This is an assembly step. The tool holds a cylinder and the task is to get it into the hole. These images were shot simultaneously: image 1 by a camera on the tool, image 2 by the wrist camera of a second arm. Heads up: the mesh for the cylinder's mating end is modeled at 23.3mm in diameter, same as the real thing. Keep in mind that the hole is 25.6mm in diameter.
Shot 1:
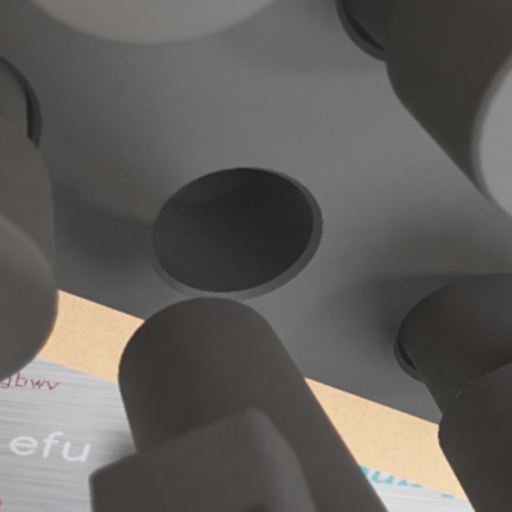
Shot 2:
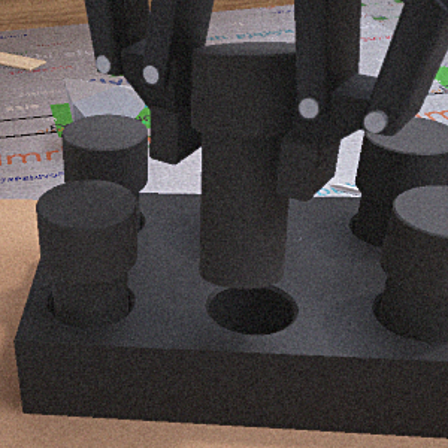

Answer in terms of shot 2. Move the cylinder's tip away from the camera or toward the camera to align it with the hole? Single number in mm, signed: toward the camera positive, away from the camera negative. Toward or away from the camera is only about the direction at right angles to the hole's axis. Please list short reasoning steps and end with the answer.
Shot 2: tip at [240, 272], hole at [251, 306]
Shot 1: tip at [199, 369], hole at [233, 238]
Let g be the gap along the axis, d the offset away from shot 2's camera, and s the offset to the right in shot 2
s ≈ -4.0 mm
In shot 2 it looks 9.3 mm out along the axis: 0.81 g + 0.59 d + 0.01 s = 9.3
In shot 1 it looks 15.3 mm out along the axis: 0.69 g - 0.42 d + 0.59 s = 15.3
Solving: g = 19.2 mm, d = -10.5 mm
=> -10.5
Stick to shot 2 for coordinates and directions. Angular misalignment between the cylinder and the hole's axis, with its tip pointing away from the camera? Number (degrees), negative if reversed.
-12
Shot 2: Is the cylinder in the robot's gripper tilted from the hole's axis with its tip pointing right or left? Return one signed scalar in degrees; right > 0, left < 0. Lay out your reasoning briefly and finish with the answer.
Tip at [240, 272]
50 mm back along its center line: [249, 88]
If it were straight, that would be at [257, 99]
The difference has a component of 9.5 px left
At about 4.13 px/mm, that's 9.5 / 4.13 = 2.3 mm
Its rear end leans asin(2.3 / 50) = 3° that way, so its tip points right
=> 3
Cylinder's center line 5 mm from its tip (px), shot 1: [211, 394]
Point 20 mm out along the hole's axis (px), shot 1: [272, 339]
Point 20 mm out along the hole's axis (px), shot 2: [257, 251]
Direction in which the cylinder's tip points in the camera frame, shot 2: [0.05, 0.90, 0.44]
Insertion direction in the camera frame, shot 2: [0.05, 0.79, 0.61]
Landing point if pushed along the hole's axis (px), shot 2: [235, 326]
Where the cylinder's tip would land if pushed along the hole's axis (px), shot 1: [173, 271]
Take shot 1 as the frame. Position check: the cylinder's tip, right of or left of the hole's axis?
Left
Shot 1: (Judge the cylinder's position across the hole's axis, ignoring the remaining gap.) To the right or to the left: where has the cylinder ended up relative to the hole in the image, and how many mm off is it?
To the left, 10.7 mm
